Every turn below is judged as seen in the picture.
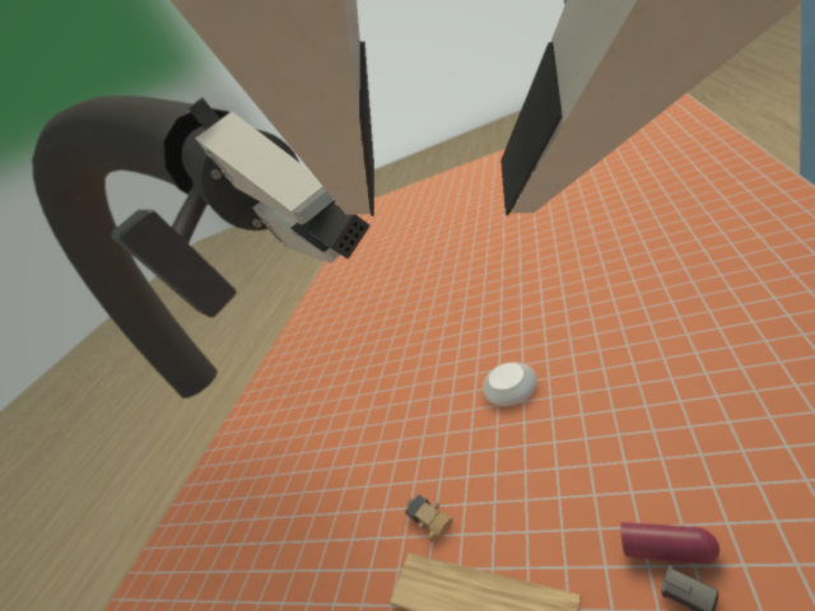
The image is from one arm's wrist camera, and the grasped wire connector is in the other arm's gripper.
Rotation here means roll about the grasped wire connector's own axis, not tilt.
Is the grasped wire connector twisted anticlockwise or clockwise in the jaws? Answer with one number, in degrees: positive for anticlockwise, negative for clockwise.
18
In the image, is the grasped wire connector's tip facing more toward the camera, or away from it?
toward
